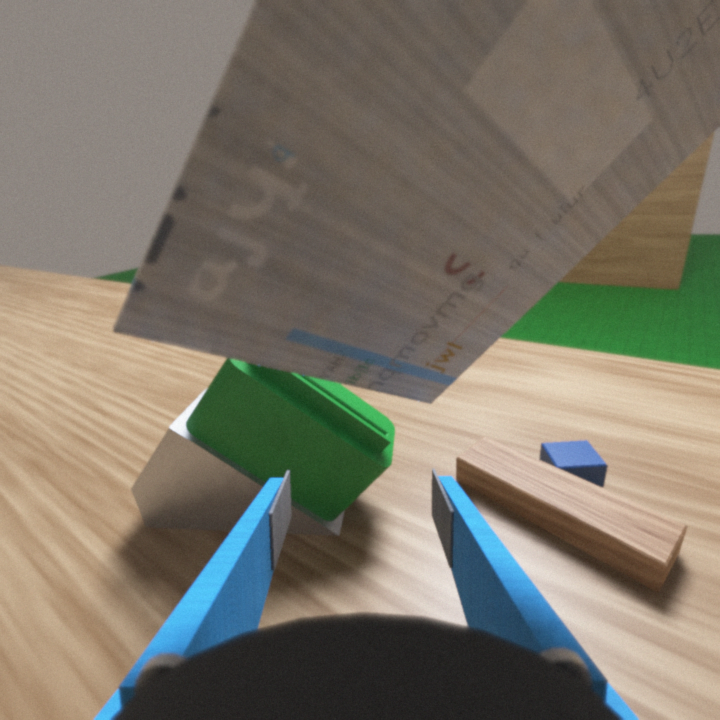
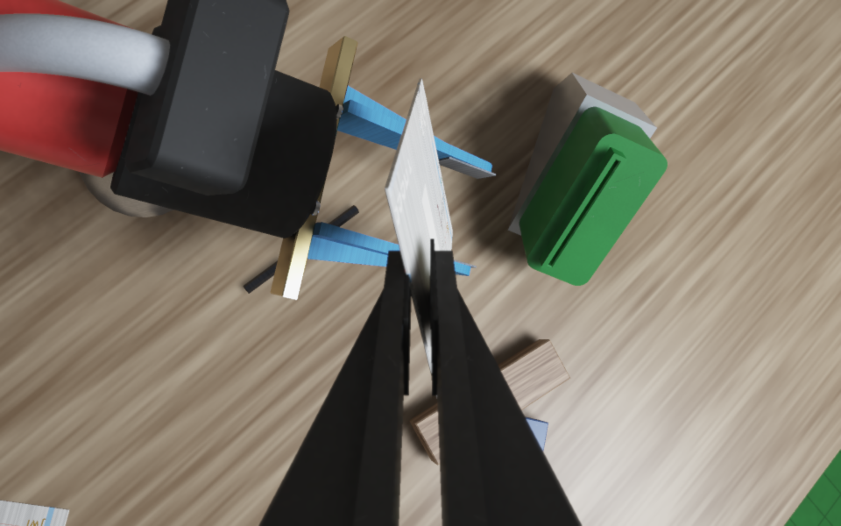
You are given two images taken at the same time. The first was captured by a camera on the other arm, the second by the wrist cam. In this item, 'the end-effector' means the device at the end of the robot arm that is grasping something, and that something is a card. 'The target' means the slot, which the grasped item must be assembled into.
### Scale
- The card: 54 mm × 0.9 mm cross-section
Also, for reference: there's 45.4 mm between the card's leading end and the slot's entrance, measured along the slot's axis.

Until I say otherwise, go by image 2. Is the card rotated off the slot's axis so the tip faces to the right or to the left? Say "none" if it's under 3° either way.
none
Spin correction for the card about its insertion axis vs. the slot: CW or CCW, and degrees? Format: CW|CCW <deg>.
CW 35
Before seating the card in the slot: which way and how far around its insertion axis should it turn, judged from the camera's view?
clockwise 35°
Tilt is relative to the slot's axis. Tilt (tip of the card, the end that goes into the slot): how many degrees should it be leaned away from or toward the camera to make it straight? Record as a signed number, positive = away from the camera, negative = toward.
-2°
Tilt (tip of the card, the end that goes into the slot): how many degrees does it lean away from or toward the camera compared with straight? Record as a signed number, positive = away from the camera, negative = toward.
2°
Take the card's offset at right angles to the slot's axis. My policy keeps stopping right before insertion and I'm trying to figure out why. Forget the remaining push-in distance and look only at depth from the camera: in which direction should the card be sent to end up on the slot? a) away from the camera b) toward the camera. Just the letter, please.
a
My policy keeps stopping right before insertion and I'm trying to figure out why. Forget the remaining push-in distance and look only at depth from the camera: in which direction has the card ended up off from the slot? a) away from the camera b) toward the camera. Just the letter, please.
b
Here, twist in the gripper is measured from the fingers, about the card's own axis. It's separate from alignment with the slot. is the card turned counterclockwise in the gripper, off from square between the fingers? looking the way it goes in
yes
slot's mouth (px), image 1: (326, 392)
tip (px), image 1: (313, 376)
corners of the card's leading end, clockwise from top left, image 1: (126, 331), (423, 400), (425, 403), (126, 336)
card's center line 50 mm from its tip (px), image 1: (589, 31)
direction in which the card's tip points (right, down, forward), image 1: [-0.58, 0.68, 0.46]
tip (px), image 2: (436, 159)
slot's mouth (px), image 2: (582, 216)
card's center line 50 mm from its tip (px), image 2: (426, 227)
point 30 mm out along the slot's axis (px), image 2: (596, 251)
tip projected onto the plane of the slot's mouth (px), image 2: (438, 115)
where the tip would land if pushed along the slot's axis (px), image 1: (188, 535)
